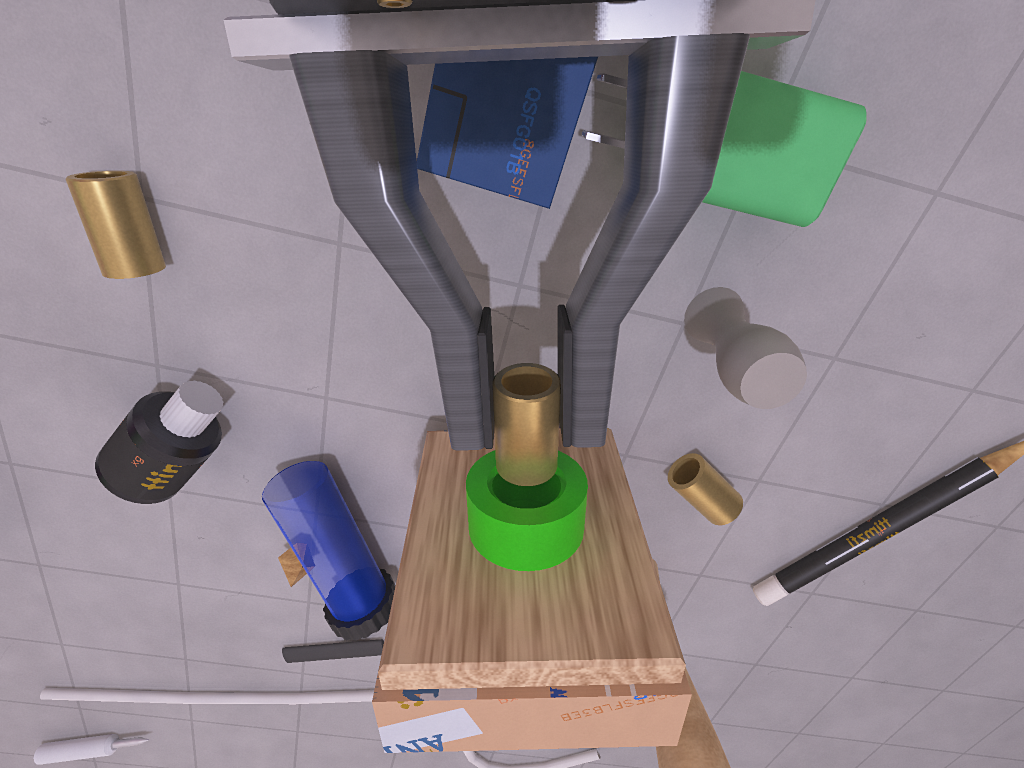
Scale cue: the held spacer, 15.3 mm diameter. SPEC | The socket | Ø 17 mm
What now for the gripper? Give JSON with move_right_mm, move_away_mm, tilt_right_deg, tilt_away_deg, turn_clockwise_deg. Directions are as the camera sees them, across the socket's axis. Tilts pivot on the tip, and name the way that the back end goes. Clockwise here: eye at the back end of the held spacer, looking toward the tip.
{"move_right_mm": 0.0, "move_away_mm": -3.5, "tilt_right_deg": 0, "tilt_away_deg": 5, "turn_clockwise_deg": 0}
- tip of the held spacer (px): (526,463)
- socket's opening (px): (526,480)
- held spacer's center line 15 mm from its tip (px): (526,416)
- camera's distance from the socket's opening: 13.2 cm
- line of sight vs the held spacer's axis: 46°
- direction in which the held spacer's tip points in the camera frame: [0.01, 0.82, 0.58]
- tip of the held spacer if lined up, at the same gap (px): (526,472)
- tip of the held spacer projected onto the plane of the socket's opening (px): (526,471)
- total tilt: 5°
